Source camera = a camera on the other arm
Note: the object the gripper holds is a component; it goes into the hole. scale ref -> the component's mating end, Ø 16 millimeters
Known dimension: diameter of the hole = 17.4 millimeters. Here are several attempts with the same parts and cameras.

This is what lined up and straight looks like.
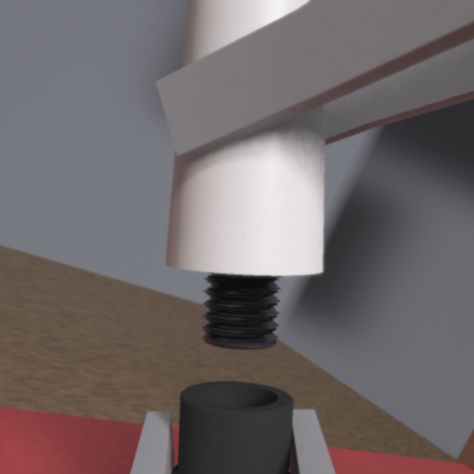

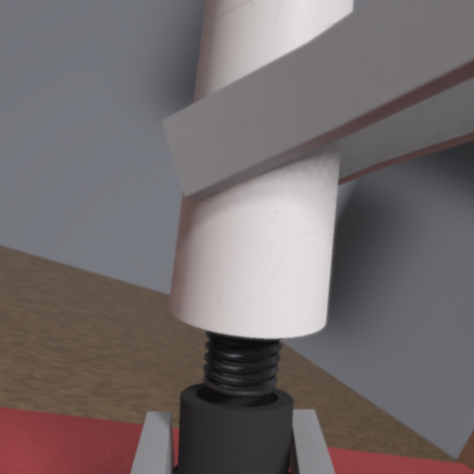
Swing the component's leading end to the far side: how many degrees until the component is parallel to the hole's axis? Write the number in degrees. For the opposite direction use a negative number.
-8
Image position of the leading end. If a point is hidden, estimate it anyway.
[239, 383]
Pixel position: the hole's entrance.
[236, 395]
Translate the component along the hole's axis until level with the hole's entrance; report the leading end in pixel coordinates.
[238, 395]
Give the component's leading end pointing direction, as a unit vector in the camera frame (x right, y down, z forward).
[-0.08, 0.95, 0.30]

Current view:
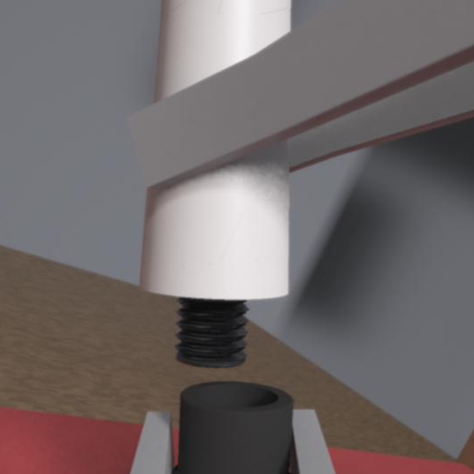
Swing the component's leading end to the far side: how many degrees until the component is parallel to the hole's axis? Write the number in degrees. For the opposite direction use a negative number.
0
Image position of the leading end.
[210, 360]
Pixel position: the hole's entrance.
[236, 395]
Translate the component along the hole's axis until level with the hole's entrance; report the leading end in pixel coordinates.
[209, 386]
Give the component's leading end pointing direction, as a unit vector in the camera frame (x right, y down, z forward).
[-0.04, 0.99, 0.16]

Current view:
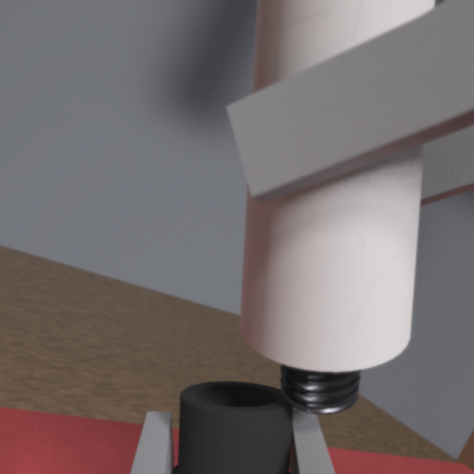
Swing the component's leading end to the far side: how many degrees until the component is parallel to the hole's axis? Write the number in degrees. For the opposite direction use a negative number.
-20
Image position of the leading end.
[318, 392]
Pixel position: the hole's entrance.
[236, 395]
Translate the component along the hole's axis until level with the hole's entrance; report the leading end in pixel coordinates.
[318, 405]
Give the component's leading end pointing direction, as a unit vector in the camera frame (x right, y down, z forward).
[0.03, 0.87, 0.48]

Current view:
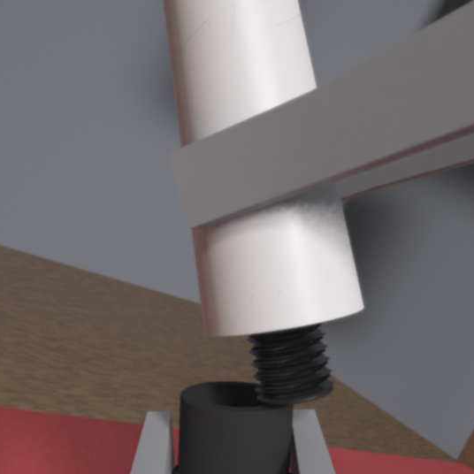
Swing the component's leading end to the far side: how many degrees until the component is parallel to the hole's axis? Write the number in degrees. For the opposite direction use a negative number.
+3
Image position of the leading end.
[295, 395]
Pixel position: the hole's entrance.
[236, 395]
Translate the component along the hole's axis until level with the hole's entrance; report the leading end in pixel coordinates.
[295, 404]
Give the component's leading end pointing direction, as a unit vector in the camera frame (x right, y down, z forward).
[0.18, 0.98, 0.08]

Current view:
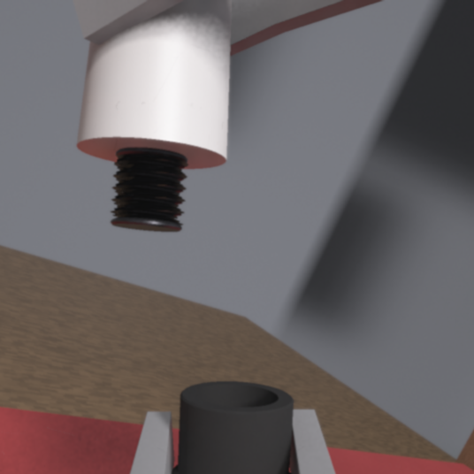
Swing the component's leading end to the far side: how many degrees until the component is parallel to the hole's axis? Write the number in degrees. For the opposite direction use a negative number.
+7
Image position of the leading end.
[146, 228]
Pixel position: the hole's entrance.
[236, 395]
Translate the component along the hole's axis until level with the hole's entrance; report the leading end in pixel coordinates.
[142, 380]
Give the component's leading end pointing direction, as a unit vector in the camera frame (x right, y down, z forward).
[-0.08, 1.00, 0.04]

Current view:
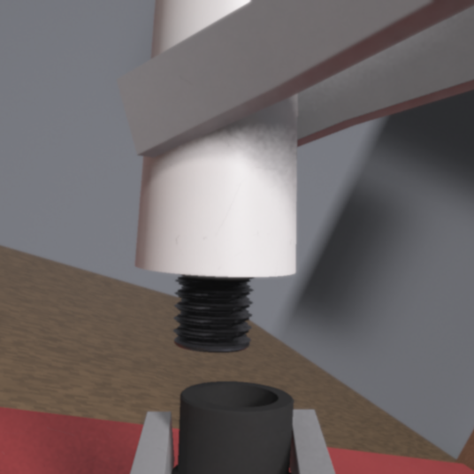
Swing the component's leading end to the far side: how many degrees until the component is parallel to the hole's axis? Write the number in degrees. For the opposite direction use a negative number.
0
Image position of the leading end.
[211, 345]
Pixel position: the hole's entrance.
[236, 395]
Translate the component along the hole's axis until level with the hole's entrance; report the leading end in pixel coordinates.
[209, 398]
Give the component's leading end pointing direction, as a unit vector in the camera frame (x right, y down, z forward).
[-0.04, 0.99, 0.16]

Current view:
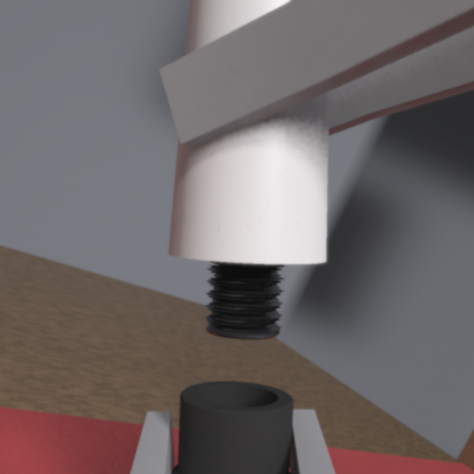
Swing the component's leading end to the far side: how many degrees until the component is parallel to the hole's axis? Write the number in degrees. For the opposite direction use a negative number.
0
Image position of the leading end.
[242, 332]
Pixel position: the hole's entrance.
[236, 395]
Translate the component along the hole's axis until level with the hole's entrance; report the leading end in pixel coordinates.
[239, 395]
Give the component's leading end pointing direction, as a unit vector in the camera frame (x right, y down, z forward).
[-0.04, 0.99, 0.16]
